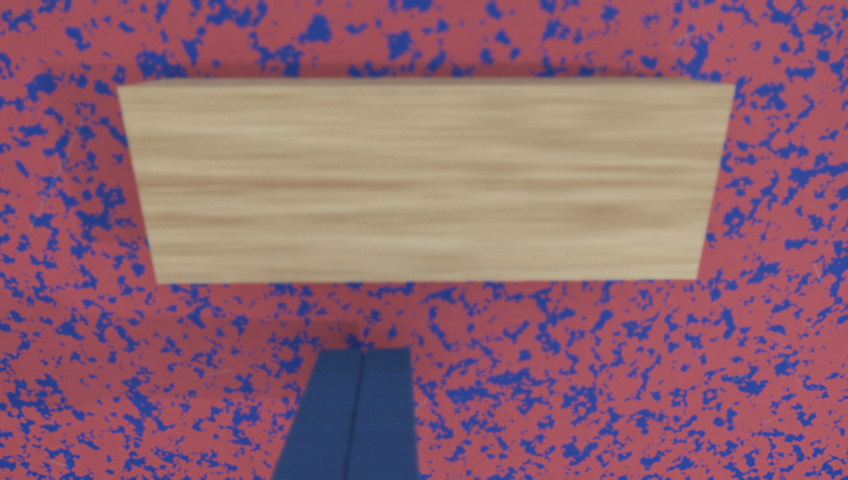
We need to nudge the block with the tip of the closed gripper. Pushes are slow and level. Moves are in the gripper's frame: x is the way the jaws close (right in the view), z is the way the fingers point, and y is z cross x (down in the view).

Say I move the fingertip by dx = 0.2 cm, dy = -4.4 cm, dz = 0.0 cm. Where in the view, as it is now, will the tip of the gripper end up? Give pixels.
(364, 154)

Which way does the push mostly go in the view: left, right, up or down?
up

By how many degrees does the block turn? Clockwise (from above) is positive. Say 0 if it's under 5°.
20
